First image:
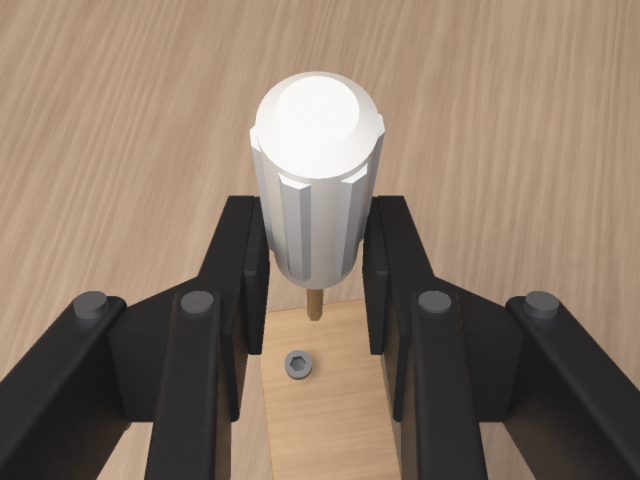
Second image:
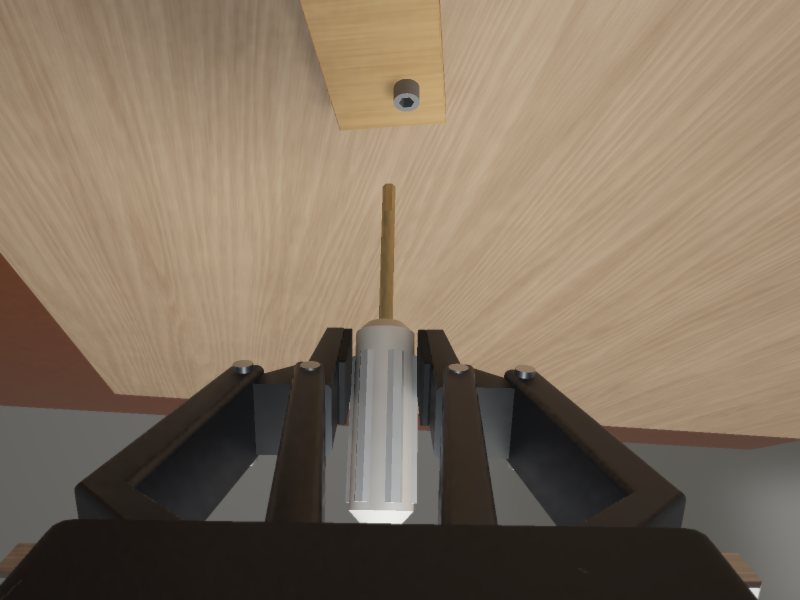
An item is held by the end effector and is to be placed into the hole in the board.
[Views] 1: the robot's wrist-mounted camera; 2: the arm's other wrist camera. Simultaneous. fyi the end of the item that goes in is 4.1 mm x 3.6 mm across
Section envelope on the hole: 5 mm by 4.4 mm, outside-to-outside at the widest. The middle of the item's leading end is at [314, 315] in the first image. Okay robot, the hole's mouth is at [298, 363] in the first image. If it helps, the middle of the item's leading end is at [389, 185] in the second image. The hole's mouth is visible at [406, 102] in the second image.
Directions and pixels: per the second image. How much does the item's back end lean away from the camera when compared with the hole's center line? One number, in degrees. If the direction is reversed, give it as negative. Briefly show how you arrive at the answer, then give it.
If it were straight, the item would be seen about 56° from end-on
It's seen about 59° from end-on
Its back end leans 59 - 56 = 3° away from the camera, so its tip points toward the camera
Answer: 3
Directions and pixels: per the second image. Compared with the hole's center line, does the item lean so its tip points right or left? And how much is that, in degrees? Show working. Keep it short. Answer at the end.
Tip at [389, 185]
50 mm back along its center line: [385, 333]
If it were straight, that would be at [386, 331]
The difference has a component of 1.1 px left
At about 3.42 px/mm, that's 1.1 / 3.42 = 0.3 mm
Its back end leans asin(0.3 / 50) = 0° that way
Answer: 0 degrees
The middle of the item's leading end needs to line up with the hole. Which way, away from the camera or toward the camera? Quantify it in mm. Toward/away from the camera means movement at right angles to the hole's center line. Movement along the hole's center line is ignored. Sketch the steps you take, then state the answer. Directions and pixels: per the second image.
Tip at [389, 185], hole at [406, 102]
Gap along the axis ≈ 25.9 mm
Pushed straight in, it lands at [390, 121]
Its miss has a component of 19.2 px away from the camera
Scale that way ≈ 2.06 px/mm
Offset = 19.2 / 2.06 = 9.3 mm
Answer: Toward, 9.3 mm
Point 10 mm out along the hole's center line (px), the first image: [297, 358]
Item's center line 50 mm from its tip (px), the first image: [315, 250]
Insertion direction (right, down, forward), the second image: [0.01, -0.92, 0.39]
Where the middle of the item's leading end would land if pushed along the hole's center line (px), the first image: [314, 333]
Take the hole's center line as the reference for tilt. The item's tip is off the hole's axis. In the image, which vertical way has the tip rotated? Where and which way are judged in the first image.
Down
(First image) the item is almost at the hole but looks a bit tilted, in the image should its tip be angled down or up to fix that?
its tip should be angled up.
